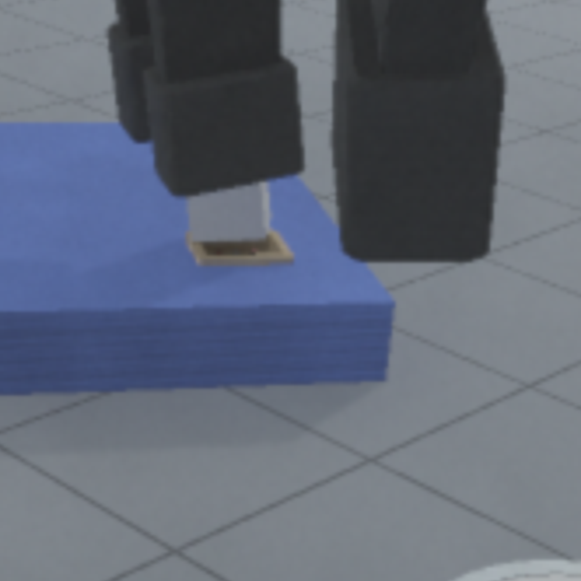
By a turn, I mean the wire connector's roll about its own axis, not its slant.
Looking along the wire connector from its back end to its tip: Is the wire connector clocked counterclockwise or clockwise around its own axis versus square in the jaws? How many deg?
clockwise, 23°
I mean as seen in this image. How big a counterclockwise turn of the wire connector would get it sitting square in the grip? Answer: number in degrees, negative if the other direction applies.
23
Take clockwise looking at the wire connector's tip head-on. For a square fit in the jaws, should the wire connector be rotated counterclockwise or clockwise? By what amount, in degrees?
clockwise, 23°
